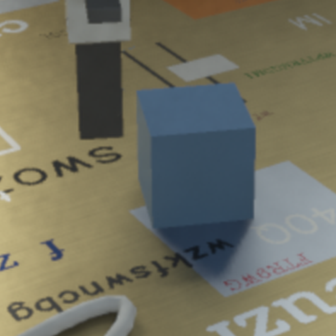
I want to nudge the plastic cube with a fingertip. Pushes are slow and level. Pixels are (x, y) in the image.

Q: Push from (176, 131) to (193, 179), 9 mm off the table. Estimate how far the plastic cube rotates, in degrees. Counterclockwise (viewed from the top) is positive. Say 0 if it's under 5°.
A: 0
